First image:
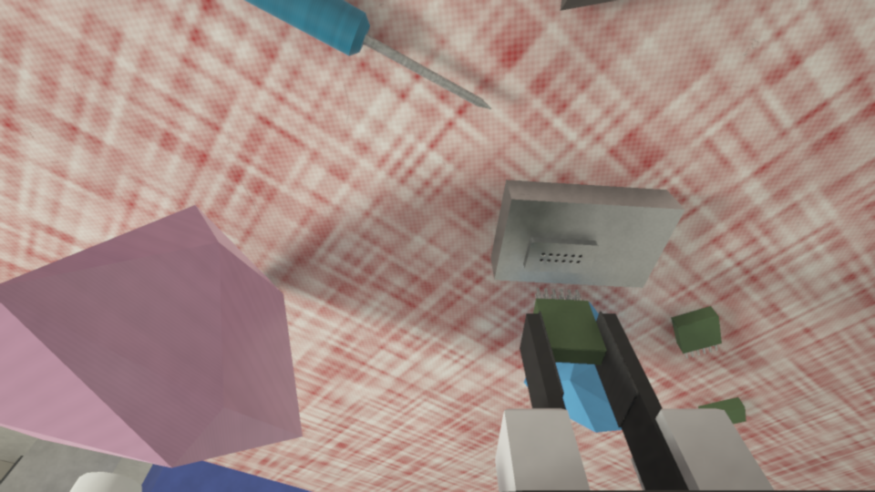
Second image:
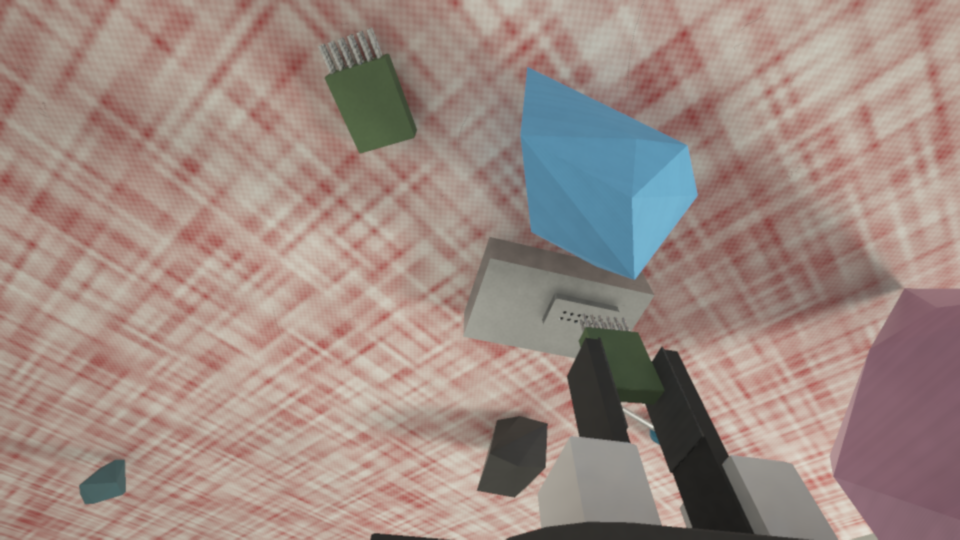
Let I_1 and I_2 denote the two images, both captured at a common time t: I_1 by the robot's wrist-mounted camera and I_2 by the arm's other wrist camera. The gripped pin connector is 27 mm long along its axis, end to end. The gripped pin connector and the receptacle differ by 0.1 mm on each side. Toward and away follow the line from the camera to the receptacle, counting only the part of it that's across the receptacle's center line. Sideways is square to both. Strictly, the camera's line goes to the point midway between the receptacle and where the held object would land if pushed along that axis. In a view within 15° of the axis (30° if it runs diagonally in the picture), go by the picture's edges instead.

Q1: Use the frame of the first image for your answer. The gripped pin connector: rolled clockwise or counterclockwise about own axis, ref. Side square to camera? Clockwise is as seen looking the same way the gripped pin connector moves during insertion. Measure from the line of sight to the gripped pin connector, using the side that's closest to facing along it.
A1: Clockwise
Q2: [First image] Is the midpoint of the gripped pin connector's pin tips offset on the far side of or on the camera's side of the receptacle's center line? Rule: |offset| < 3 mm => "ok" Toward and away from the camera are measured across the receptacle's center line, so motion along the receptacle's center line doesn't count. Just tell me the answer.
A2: Far side
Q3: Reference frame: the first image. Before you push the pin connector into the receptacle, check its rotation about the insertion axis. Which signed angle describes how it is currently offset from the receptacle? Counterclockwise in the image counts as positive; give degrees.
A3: +3.9°
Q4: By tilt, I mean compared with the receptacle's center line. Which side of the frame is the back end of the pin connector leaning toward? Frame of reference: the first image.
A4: Left
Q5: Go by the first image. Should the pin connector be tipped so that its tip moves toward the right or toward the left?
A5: Its tip should move toward the left.
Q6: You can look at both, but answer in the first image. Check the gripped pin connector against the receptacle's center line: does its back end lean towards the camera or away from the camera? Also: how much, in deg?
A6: Towards, 4.7 degrees
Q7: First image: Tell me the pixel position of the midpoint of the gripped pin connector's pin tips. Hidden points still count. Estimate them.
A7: [556, 292]
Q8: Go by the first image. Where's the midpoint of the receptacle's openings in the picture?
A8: [561, 258]
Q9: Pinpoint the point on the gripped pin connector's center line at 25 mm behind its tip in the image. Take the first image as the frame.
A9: [572, 351]
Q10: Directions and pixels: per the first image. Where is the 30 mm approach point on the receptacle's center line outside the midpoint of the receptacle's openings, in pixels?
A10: [587, 327]
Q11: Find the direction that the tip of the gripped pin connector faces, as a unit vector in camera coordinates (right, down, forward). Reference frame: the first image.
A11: [0.07, -0.56, 0.82]
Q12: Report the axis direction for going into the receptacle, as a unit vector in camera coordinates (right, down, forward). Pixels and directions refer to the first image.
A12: [0.00, -0.61, 0.79]
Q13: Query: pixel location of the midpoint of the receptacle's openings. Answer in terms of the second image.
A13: [581, 319]
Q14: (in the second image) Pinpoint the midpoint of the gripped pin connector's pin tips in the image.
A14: [601, 319]
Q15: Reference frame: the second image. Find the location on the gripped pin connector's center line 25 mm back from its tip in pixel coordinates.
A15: [628, 389]
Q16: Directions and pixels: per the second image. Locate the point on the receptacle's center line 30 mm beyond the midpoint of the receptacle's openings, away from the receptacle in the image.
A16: [602, 394]
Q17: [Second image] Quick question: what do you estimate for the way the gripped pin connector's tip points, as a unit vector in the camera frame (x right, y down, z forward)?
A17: [-0.06, -0.64, 0.77]
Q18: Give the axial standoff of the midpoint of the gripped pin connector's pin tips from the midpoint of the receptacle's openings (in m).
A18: 0.0082 m
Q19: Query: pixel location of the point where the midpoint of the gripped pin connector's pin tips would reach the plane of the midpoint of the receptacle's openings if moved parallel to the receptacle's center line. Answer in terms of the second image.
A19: [595, 302]
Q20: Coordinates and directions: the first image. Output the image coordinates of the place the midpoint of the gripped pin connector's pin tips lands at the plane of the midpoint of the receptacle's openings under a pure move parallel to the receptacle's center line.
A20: [550, 276]
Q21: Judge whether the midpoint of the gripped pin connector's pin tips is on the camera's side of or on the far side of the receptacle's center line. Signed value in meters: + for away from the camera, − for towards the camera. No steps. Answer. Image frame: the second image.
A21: -0.0056
